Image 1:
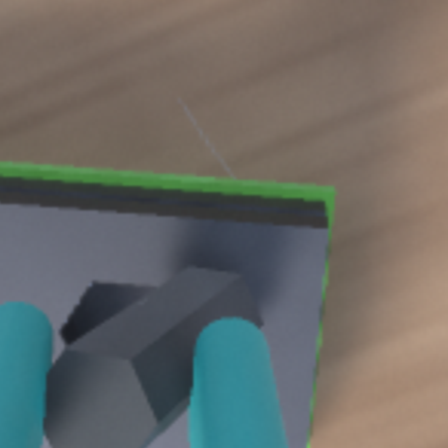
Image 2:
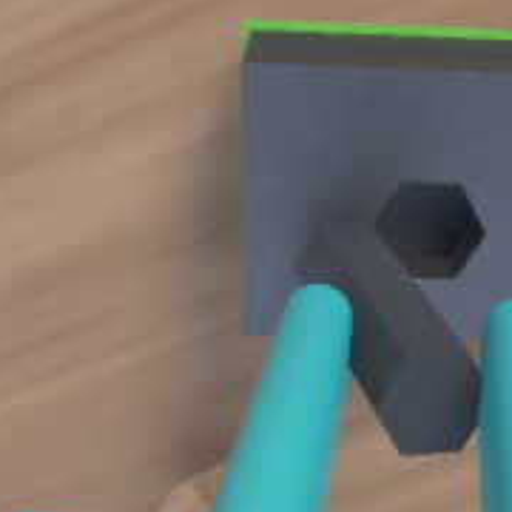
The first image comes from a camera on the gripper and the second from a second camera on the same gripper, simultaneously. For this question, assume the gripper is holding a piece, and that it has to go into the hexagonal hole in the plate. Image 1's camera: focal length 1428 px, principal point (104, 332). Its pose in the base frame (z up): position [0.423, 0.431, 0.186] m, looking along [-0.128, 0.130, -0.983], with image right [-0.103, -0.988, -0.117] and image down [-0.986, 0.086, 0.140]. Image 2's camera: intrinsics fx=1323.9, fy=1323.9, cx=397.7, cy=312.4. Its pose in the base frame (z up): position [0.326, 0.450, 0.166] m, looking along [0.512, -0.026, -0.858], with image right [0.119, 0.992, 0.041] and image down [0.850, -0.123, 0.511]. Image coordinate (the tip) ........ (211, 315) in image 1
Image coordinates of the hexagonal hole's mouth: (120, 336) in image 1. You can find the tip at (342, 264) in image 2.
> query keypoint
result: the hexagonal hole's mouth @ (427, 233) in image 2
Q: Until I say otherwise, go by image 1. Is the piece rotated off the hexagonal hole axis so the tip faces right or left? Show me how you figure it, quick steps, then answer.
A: Tip at (211, 315)
30 mm back along its center line: (122, 386)
If it were straight, that would be at (194, 394)
The difference has a component of 70.3 px left
At about 10.56 px/mm, that's 70.3 / 10.56 = 6.7 mm
Its back end leans asin(6.7 / 30) = 13° that way, so its tip points right
=> Right
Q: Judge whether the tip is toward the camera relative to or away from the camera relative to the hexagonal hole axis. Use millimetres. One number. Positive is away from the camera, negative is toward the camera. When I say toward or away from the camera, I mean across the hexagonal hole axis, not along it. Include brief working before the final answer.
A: Image 1: tip at (211, 315), hexagonal hole at (120, 336)
Image 2: tip at (342, 264), hexagonal hole at (427, 233)
Let g be the gap along the axis, d the offset away from image 1's camera, and s the offset to the right in image 1
s ≈ 9.2 mm
In image 1 it looks -6.3 mm out along the axis: 0.29 g + 0.95 d - 0.09 s = -6.3
In image 2 it looks 1.8 mm out along the axis: 0.35 g - 0.83 d - 0.43 s = 1.8
Solving: g = 1.6 mm, d = -6.3 mm
=> -6.3
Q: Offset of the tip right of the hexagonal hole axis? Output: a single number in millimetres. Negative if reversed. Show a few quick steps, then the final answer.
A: Tip at (211, 315), hexagonal hole at (120, 336)
Gap along the axis ≈ 1.6 mm
Pushed straight in, it lands at (211, 312)
Its miss has a component of 79.0 px right
Scale that way ≈ 8.61 px/mm
Offset = 79.0 / 8.61 = 9.2 mm
=> 9.2
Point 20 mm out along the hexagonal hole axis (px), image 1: (98, 387)
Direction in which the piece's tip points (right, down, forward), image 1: [0.35, -0.24, 0.91]
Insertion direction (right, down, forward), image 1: [0.12, -0.26, 0.96]
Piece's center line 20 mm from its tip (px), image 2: (385, 330)
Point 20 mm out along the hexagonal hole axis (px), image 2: (439, 296)
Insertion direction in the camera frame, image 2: [-0.05, -0.40, 0.91]
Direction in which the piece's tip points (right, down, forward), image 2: [-0.27, -0.39, 0.88]
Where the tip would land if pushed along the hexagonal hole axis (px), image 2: (342, 259)
